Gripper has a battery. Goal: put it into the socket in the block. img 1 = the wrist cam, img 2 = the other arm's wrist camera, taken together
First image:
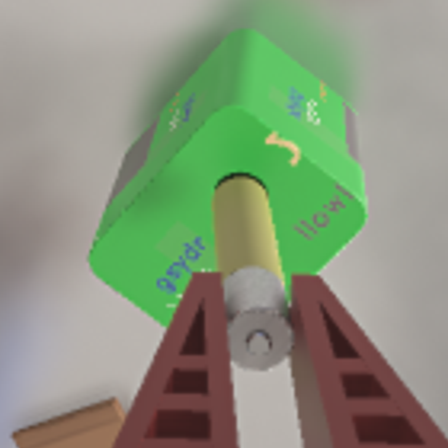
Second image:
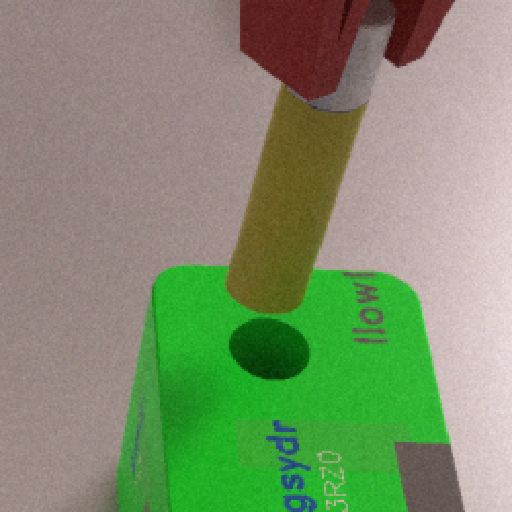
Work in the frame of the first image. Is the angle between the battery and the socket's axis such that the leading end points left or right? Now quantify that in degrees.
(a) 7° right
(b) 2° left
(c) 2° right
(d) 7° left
d
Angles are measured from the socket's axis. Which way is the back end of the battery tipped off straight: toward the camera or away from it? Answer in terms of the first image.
The back end is tipped toward the camera.
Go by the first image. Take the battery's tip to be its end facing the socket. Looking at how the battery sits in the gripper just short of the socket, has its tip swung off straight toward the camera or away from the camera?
Its tip has swung 4° away from the camera.
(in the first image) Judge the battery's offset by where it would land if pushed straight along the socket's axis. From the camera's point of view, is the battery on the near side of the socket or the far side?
The near side.
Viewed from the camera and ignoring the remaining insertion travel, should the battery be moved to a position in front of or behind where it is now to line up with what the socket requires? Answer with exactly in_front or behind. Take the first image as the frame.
behind
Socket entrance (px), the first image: (240, 197)
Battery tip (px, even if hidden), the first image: (239, 202)
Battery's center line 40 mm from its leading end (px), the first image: (256, 324)
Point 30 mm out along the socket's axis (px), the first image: (229, 285)
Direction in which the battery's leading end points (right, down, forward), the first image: [-0.01, -0.23, 0.97]
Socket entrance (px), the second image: (269, 348)
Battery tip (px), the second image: (264, 290)
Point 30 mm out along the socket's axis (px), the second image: (314, 189)
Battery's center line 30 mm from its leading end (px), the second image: (321, 103)
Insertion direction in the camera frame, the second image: [-0.03, 0.63, 0.77]
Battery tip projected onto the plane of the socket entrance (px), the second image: (253, 331)
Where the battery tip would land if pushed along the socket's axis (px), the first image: (242, 181)
